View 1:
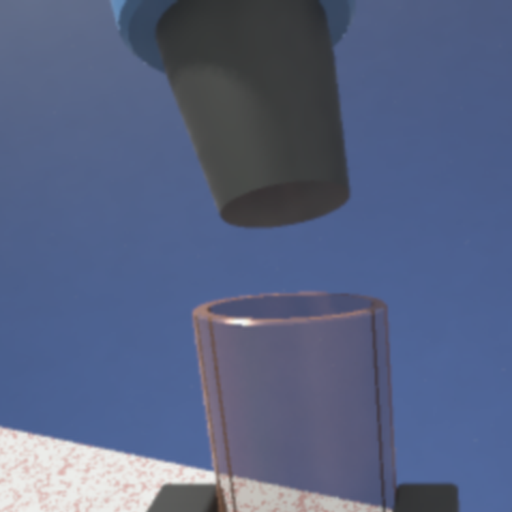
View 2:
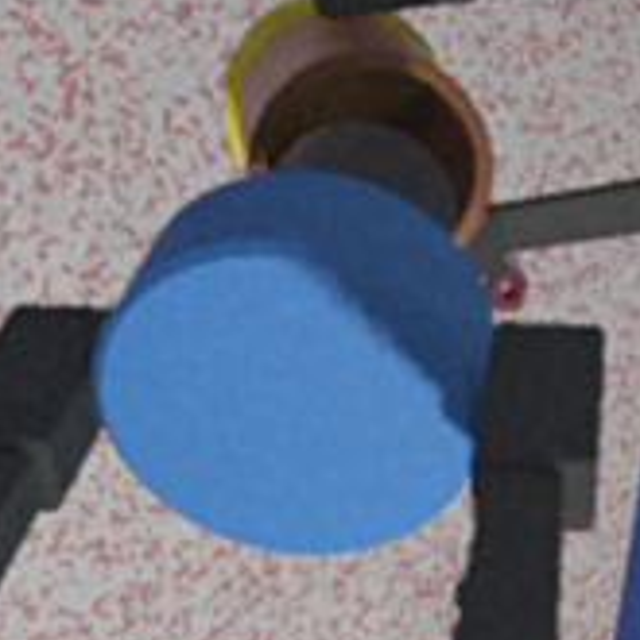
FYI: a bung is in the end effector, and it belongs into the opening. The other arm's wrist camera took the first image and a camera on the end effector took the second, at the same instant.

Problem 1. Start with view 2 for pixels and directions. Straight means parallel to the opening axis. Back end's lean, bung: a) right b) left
b

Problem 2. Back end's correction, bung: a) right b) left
a

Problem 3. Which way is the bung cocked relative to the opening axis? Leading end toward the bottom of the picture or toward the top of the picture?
up

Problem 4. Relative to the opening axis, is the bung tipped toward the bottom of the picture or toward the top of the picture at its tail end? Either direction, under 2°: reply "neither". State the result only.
down

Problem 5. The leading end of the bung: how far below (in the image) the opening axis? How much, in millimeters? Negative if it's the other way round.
0.2
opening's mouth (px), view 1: (291, 305)
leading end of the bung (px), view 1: (286, 205)
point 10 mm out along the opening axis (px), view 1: (285, 234)
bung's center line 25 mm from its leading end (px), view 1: (242, 29)
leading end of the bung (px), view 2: (365, 202)
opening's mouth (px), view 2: (373, 172)
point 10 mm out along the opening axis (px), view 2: (384, 191)
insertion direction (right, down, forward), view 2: [-0.28, -0.34, 0.90]
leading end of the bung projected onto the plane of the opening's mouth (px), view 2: (352, 175)
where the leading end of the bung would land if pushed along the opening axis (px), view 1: (295, 302)
